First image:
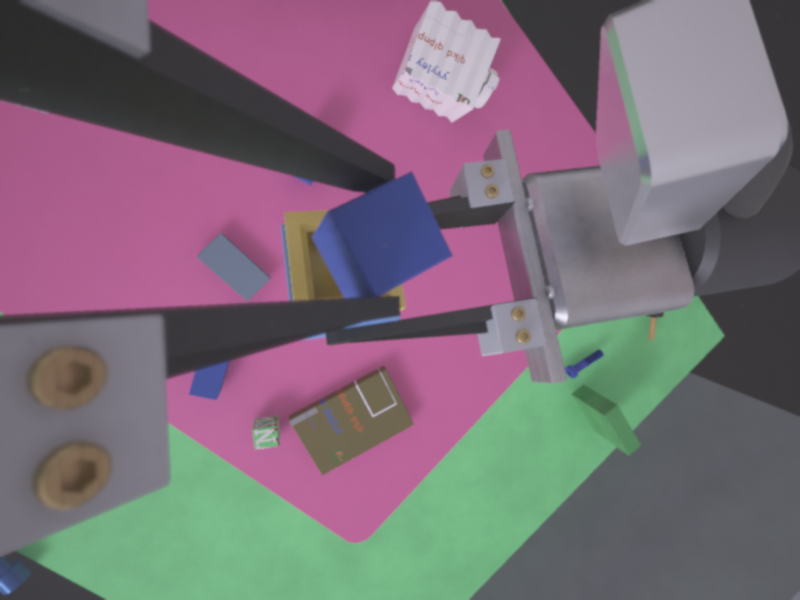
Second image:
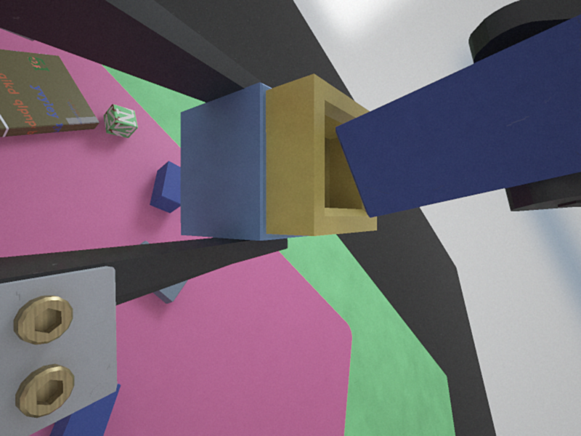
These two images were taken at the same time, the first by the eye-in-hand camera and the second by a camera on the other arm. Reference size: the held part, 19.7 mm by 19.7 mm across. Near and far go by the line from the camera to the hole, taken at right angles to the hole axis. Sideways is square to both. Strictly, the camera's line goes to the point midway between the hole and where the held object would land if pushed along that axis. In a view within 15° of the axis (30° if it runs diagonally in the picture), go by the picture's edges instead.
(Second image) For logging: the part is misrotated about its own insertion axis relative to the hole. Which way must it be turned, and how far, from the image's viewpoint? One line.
clockwise 22 degrees
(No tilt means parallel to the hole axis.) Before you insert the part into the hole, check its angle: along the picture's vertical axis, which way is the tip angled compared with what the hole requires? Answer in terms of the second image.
Down
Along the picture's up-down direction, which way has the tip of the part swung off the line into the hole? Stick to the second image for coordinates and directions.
Downward
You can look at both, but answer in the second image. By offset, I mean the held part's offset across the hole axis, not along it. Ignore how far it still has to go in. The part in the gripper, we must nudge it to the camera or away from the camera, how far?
Away from the camera, 3 mm.
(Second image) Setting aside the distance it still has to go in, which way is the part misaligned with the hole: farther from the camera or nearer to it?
Nearer
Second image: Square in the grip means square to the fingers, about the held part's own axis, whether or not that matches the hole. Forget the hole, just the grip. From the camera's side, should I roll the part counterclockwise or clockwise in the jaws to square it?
clockwise
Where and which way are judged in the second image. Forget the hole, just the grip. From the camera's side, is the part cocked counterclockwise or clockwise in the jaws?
counterclockwise
